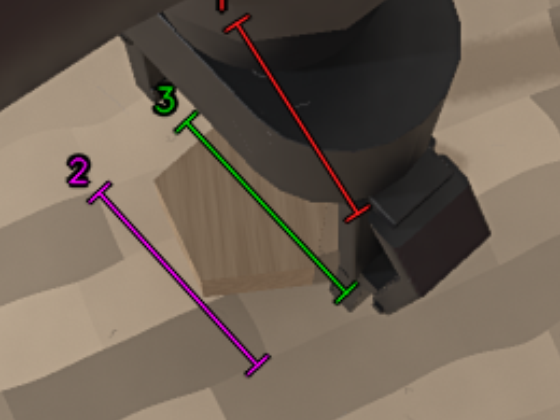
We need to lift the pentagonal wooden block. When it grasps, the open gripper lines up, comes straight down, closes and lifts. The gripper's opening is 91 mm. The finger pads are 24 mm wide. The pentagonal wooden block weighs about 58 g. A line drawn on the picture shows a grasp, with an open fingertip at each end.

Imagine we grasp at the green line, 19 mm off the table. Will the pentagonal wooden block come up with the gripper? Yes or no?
Yes
